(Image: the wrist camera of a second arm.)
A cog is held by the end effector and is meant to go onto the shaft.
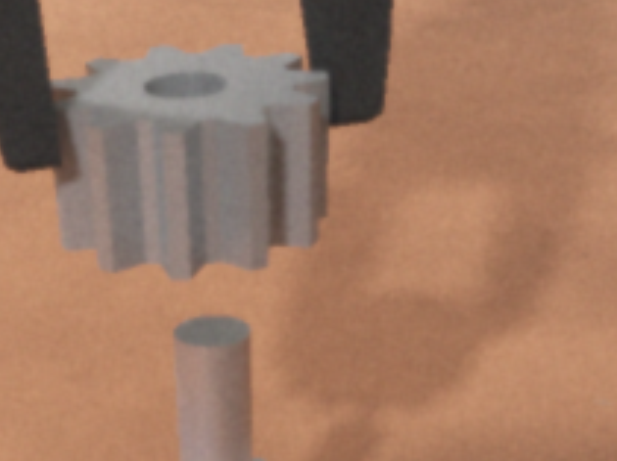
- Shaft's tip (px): (212,330)
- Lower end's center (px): (192,223)
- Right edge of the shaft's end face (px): (250,329)
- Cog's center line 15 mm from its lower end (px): (186,97)
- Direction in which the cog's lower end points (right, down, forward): [0.06, 0.81, 0.58]
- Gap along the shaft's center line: 11.0 mm

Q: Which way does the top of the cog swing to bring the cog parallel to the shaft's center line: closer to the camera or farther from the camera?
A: Farther

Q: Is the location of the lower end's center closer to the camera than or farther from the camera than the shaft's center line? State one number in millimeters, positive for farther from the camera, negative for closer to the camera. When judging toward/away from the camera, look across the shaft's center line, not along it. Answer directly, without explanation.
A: 6.8

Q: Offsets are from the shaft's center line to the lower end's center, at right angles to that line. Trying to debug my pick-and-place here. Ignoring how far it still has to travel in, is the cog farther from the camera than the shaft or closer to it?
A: Farther
